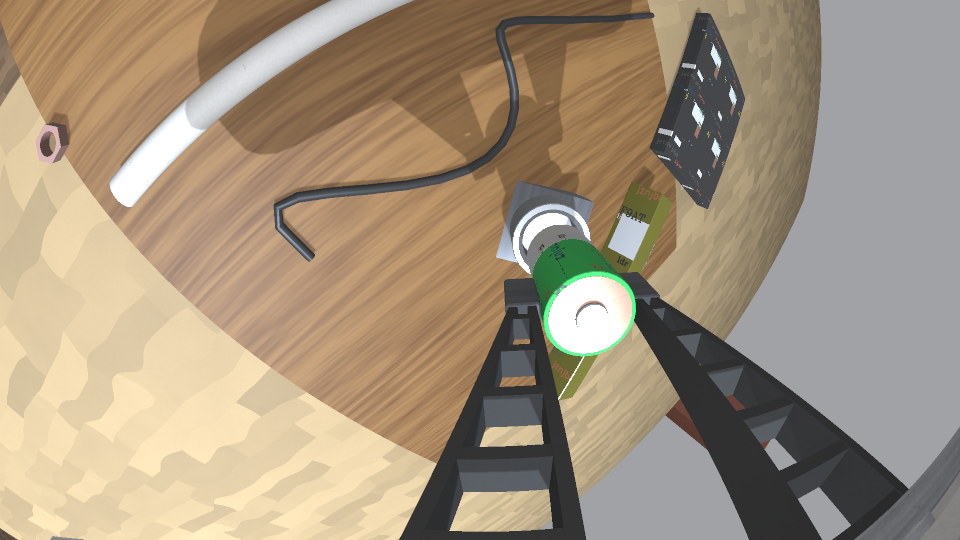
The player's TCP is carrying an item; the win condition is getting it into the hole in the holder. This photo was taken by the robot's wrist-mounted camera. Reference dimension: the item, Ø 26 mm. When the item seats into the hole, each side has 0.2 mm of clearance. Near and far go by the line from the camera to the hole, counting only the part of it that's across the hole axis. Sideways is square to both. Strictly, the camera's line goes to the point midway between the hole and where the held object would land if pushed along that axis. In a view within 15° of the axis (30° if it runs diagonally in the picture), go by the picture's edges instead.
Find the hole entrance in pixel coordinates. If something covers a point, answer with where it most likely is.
[552, 243]

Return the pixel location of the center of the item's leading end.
[559, 255]

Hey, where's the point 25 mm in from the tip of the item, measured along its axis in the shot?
[572, 280]

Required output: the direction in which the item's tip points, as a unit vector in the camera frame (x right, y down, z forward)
[0.04, -0.36, 0.93]

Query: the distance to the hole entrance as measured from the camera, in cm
15.4 cm

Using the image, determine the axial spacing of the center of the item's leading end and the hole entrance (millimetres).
17.4

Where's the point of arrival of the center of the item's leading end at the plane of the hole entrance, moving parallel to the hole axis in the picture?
[552, 243]

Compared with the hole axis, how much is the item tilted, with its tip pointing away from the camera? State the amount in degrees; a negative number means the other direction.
0

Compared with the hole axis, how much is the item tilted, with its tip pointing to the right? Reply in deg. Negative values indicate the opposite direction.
0

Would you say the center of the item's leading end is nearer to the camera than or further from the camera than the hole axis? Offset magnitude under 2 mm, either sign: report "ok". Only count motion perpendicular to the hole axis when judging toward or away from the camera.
ok

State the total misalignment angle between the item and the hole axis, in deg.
0
